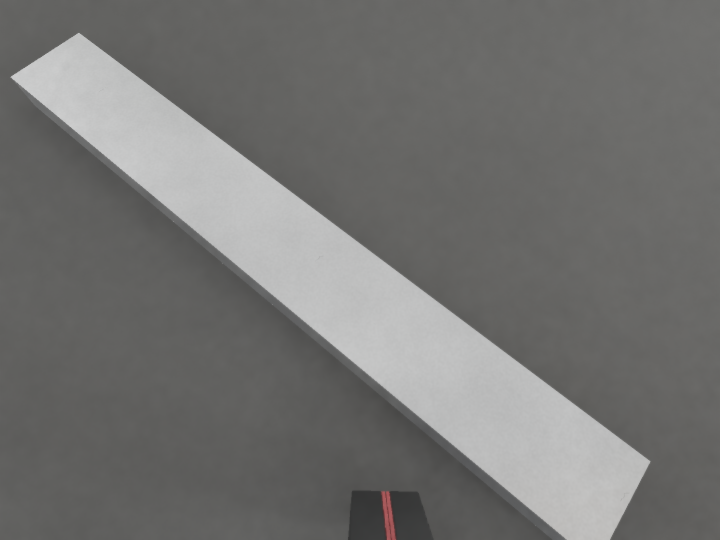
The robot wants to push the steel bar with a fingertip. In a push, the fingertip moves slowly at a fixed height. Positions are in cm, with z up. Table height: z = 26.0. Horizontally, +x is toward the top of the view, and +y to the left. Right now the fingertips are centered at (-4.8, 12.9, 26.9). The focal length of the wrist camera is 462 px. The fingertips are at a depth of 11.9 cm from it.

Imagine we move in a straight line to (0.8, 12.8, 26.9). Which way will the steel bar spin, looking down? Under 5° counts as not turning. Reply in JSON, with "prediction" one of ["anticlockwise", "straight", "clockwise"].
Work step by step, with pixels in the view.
The push goes from (384, 519) to (386, 310).
In the view, it goes mostly up.
The center of mass is at (282, 248).
The push's line passes right of the center of mass.
Pushing up, right of the center of mass, turns it counterclockwise.
Answer: {"prediction": "anticlockwise"}
